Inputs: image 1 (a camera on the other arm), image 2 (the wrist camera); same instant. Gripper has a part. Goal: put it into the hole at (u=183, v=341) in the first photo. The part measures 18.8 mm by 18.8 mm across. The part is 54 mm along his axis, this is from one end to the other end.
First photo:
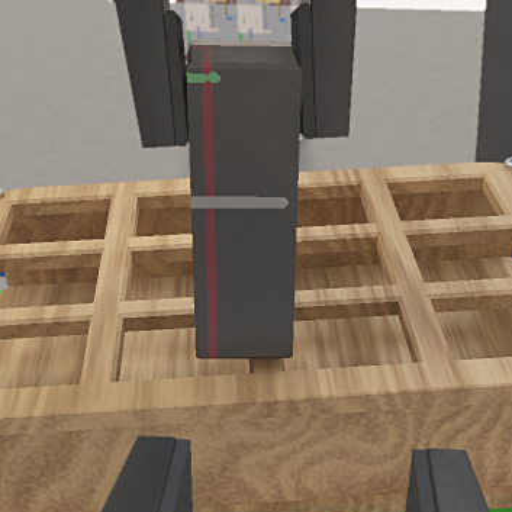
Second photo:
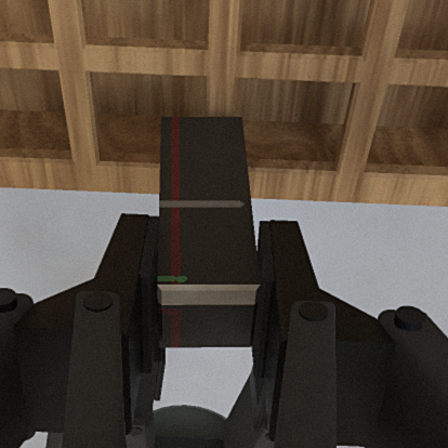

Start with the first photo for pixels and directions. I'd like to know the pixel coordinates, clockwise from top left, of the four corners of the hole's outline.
[122, 314], [245, 307], [249, 371], [114, 379]

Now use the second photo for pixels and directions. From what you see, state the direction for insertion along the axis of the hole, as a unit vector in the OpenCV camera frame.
[0.04, -0.77, 0.63]

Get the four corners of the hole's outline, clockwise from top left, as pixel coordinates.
[88, 74], [207, 79], [204, 167], [99, 163]

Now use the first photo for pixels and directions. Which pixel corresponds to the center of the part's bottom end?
[242, 339]

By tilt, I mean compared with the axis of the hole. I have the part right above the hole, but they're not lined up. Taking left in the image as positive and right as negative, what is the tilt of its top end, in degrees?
-4°

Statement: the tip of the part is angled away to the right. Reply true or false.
false

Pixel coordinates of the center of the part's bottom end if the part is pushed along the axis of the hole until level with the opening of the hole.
[243, 349]

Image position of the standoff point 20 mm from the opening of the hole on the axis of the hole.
[172, 250]

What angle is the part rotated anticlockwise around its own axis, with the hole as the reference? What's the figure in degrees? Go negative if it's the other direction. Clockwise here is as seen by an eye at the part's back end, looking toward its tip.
0

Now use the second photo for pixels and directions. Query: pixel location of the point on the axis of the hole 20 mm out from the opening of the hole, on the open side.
[142, 181]

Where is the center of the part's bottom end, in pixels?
[200, 147]

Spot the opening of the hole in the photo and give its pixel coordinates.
[149, 123]

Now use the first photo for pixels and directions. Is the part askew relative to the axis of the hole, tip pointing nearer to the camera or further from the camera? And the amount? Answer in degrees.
nearer, 3°

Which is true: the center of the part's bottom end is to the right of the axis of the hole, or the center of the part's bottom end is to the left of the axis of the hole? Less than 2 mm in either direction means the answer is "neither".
right

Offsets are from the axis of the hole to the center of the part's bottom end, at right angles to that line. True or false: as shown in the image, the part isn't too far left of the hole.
True

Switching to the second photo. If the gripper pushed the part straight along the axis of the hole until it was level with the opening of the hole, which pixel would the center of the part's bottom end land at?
[201, 141]

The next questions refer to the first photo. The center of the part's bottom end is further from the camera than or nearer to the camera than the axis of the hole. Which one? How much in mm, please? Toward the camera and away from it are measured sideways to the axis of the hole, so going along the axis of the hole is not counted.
nearer, 5.2 mm

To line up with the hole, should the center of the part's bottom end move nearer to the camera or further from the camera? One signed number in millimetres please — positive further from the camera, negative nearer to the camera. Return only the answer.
+5.2

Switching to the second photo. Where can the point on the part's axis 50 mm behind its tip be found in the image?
[207, 305]

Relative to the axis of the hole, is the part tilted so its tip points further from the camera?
yes

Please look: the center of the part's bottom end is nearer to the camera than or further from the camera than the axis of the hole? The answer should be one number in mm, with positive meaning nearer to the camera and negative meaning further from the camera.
-3.7

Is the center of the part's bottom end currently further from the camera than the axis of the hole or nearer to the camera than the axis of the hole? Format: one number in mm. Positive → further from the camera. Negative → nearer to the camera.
+3.7
